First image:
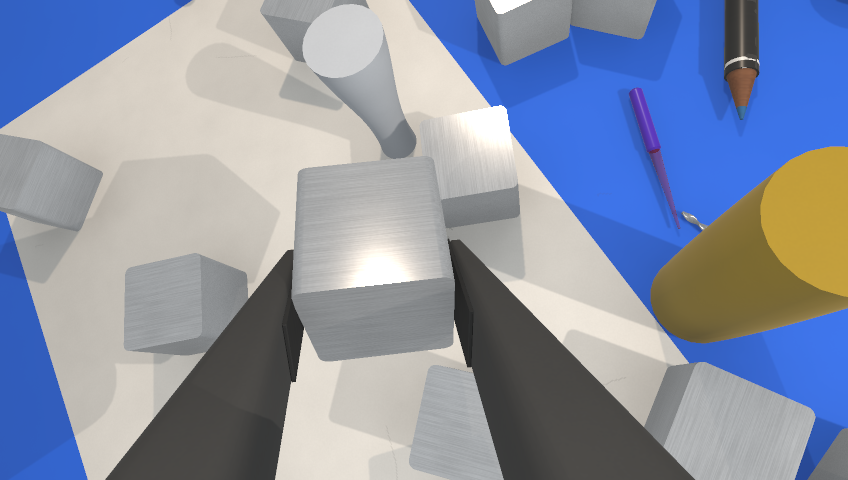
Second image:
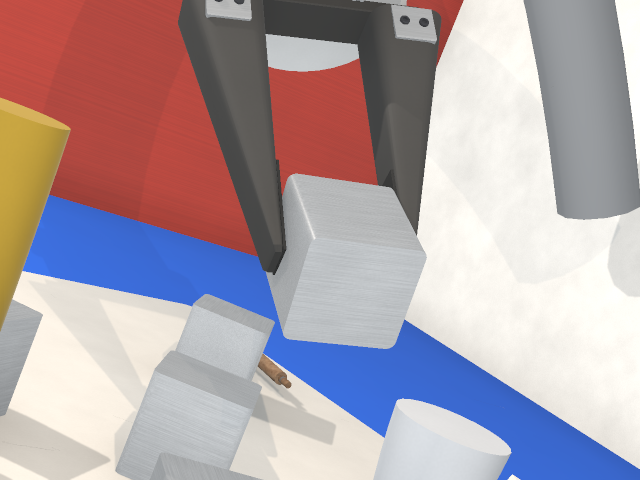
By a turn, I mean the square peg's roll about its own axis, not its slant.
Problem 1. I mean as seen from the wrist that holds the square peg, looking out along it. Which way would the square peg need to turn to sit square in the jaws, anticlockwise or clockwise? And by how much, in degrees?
Clockwise, 4°

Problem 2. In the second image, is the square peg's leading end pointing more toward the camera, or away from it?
Toward

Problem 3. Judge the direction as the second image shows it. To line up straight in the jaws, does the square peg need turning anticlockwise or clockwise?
Anticlockwise

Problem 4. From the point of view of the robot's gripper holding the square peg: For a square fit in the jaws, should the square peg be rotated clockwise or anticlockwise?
Clockwise
